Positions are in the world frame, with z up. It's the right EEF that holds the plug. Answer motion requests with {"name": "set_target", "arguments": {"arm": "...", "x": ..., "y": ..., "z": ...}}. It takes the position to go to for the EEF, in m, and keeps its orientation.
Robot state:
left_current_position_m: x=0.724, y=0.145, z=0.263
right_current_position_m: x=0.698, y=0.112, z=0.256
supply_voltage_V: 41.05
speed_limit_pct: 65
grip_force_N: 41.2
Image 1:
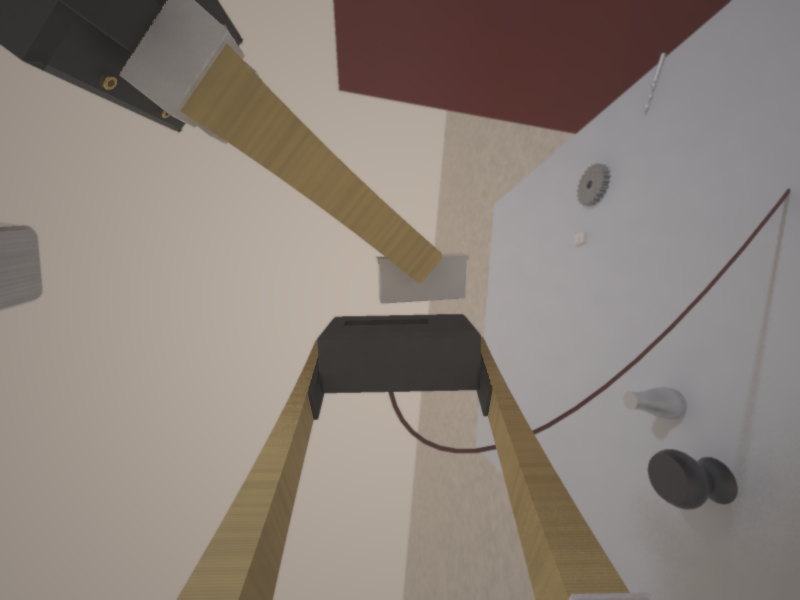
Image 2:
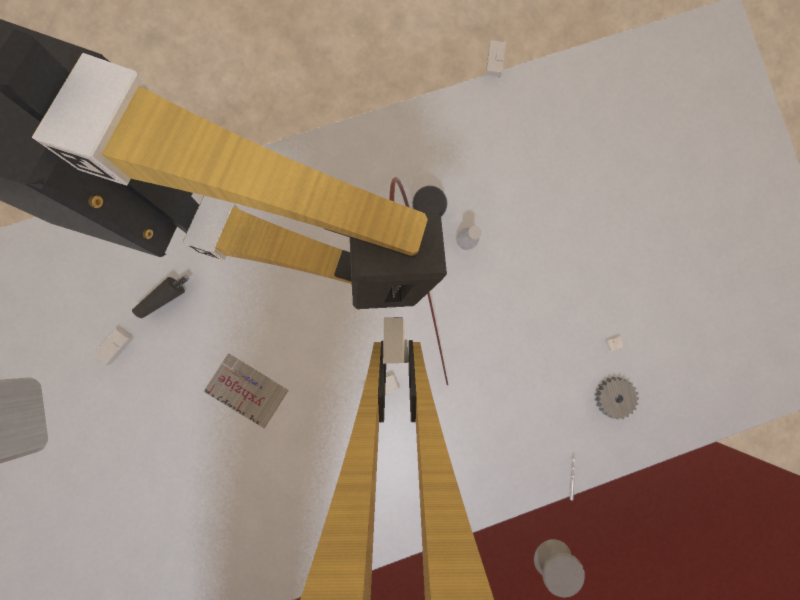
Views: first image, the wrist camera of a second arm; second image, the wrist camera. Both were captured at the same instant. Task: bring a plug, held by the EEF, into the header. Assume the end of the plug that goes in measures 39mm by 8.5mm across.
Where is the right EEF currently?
x=0.698, y=0.112, z=0.256
